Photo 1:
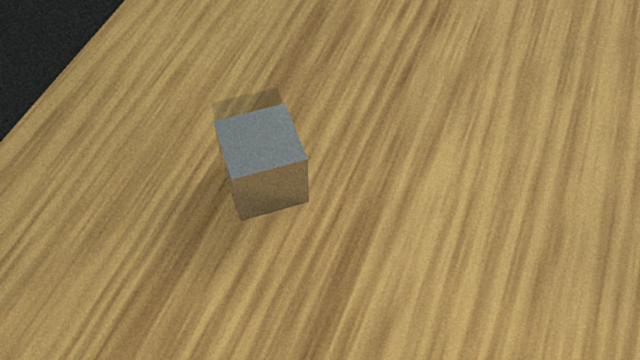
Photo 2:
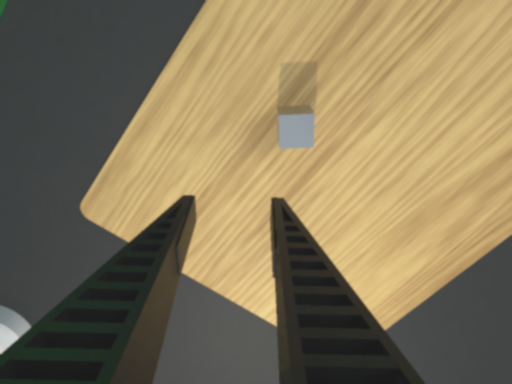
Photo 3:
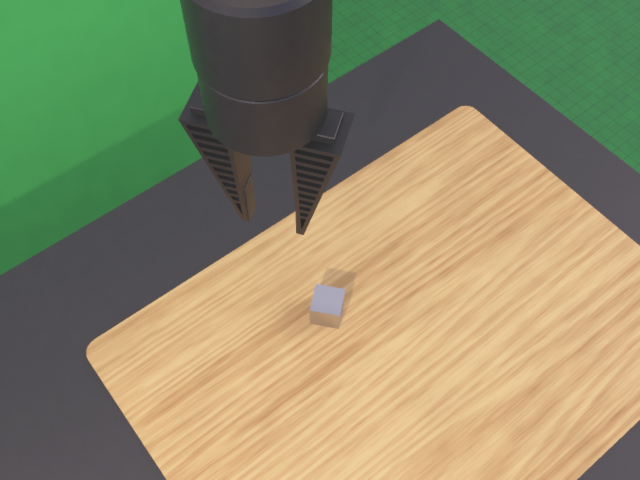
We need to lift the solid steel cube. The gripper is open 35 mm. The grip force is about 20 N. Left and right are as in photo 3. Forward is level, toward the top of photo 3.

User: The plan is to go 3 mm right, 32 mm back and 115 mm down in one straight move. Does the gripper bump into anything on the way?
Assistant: No
